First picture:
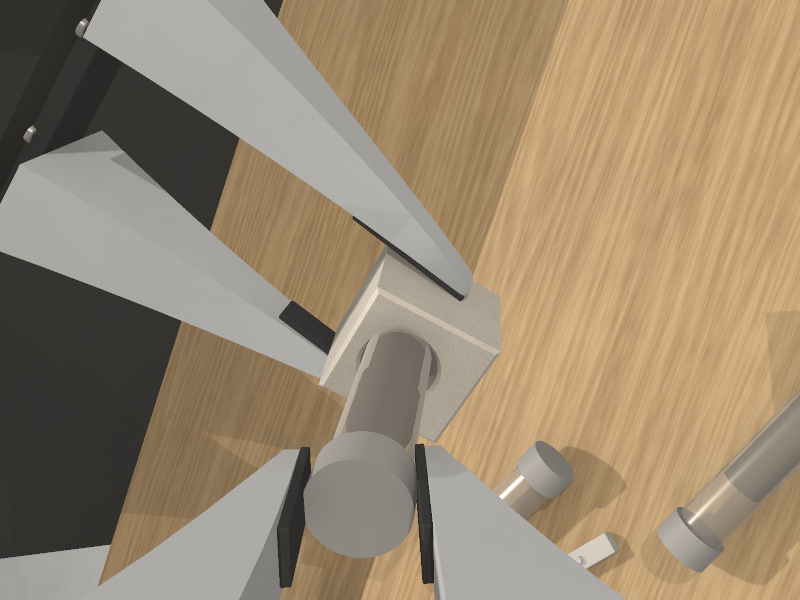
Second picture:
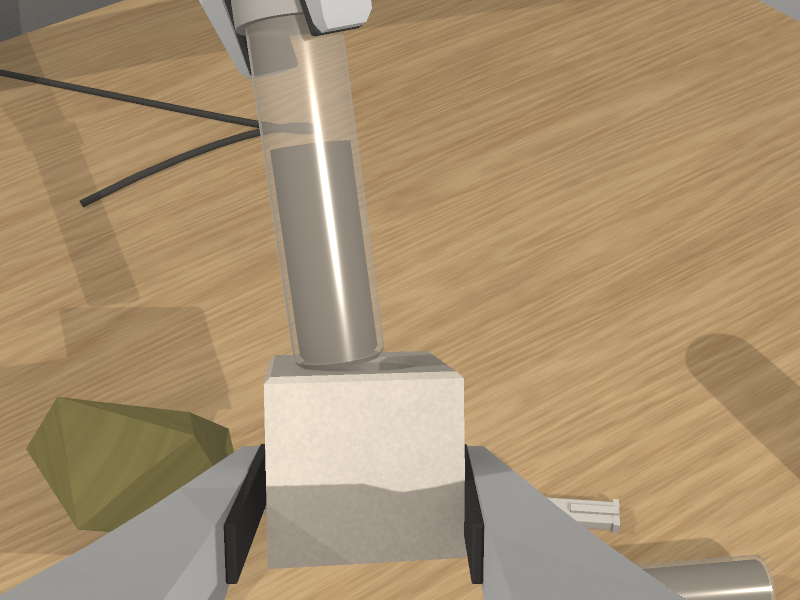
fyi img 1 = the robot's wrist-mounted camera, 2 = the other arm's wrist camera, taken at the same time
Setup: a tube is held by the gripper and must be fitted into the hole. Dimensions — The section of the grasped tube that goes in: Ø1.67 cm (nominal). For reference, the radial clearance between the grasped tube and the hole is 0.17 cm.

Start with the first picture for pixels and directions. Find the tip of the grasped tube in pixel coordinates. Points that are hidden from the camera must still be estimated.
x=398, y=355
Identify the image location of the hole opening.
x=398, y=368
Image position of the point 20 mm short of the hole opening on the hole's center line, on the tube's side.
x=389, y=413
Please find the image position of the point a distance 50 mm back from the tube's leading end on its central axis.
x=372, y=453
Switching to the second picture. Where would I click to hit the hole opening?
x=362, y=363
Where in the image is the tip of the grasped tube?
x=340, y=359
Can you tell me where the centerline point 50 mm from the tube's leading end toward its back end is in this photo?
x=301, y=80
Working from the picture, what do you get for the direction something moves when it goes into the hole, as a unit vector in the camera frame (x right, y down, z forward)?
[0.02, 1.00, 0.05]
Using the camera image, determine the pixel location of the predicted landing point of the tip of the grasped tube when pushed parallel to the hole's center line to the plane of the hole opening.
x=340, y=365
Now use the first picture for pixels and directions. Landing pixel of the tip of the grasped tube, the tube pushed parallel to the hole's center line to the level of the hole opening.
x=399, y=353
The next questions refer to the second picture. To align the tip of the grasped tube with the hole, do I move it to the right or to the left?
right
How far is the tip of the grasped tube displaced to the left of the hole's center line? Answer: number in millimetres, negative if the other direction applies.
4.1
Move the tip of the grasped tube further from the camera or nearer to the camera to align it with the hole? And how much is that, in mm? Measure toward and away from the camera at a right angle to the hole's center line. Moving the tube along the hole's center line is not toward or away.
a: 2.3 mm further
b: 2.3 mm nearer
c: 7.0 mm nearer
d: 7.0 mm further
a
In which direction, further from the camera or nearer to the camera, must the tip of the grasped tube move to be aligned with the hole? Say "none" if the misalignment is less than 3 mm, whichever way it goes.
none
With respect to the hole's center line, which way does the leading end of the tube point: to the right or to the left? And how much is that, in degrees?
right, 7 degrees
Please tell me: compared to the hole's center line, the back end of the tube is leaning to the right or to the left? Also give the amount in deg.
left, 7 degrees
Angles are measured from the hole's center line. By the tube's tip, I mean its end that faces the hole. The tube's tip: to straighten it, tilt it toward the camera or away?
Toward, by 5°.
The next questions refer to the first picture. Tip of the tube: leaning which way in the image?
Right
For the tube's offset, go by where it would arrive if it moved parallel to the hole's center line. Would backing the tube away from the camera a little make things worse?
No
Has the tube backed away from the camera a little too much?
No
